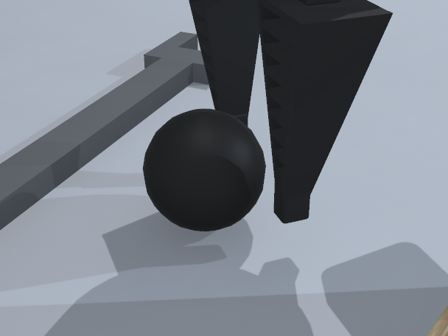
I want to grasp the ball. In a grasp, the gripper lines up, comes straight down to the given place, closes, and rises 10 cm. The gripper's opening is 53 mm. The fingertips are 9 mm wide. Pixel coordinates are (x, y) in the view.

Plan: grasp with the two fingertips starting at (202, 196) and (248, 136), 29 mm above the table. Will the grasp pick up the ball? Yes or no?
Yes
